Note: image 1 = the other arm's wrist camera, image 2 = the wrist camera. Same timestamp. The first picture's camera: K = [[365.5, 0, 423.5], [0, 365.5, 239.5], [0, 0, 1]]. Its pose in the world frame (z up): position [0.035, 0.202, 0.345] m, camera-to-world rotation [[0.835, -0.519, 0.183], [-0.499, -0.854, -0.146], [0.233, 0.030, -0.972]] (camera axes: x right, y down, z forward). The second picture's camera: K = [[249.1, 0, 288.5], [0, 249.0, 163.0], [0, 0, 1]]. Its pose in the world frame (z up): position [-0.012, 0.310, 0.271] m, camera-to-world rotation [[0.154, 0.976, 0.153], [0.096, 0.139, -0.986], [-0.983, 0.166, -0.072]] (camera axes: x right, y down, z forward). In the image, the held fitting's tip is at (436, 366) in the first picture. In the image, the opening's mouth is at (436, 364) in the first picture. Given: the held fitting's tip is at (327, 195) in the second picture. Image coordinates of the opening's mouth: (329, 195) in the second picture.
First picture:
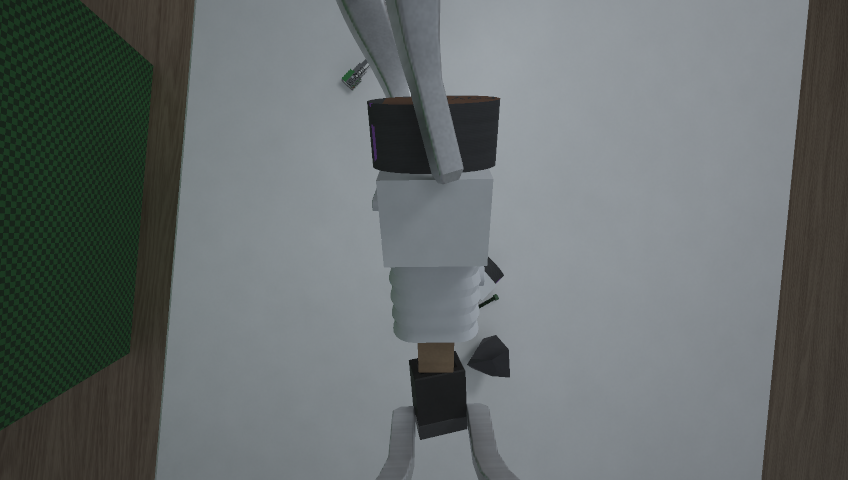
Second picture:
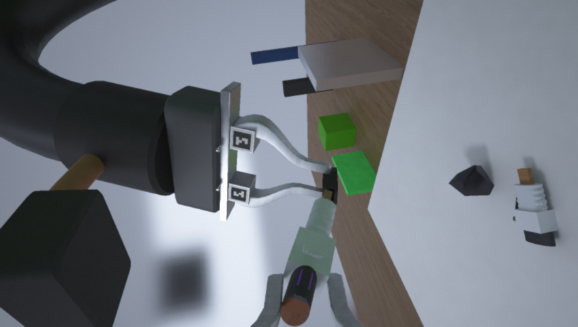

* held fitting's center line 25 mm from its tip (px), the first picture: (435, 302)
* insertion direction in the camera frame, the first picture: [0.07, 0.94, 0.33]
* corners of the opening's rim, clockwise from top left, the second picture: (326, 189), (334, 189), (333, 202), (325, 201)
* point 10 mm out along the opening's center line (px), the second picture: (330, 205)
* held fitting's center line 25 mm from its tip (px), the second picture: (319, 222)
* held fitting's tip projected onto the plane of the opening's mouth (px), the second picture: (327, 195)
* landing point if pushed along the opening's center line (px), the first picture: (436, 368)
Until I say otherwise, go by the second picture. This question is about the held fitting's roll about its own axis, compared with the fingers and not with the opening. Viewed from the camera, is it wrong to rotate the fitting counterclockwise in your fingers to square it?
No
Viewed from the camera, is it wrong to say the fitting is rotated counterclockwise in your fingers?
Yes
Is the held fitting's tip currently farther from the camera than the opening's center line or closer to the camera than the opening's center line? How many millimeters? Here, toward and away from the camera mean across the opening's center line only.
0.6 mm closer
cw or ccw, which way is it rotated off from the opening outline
cw
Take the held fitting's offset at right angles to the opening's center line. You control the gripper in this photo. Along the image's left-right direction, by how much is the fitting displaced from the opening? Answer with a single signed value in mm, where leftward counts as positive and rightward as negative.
+1.9 mm
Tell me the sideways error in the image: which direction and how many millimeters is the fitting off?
Left, 1.9 mm
